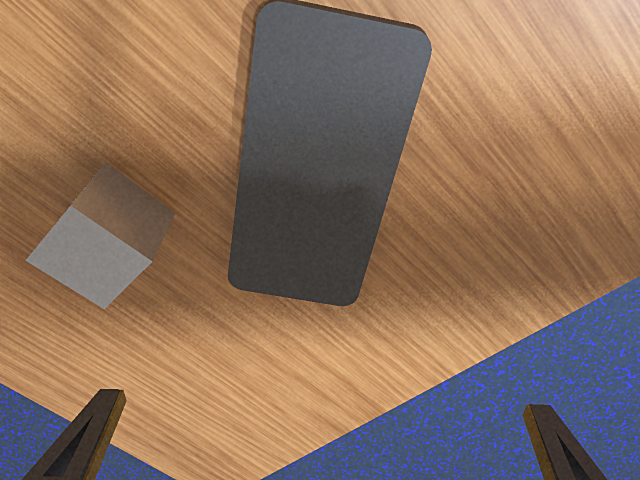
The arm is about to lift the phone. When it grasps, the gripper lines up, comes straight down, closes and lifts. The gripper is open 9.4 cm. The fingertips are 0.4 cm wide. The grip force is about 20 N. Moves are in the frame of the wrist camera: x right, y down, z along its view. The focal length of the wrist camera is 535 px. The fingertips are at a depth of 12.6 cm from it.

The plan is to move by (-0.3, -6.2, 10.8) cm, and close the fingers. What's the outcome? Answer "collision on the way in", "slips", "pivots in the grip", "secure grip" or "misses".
misses

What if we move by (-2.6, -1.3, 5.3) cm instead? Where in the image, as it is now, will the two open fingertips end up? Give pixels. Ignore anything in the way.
(106, 309) and (386, 319)

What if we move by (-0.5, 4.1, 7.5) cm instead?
(185, 446) and (435, 455)

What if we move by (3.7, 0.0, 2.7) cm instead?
(289, 368) and (619, 379)

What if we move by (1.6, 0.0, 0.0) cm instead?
(190, 395) and (590, 409)

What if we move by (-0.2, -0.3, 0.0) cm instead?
(117, 380) and (516, 395)

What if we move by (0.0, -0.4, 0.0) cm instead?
(125, 378) and (524, 392)

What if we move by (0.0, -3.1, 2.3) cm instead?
(155, 260) and (492, 271)
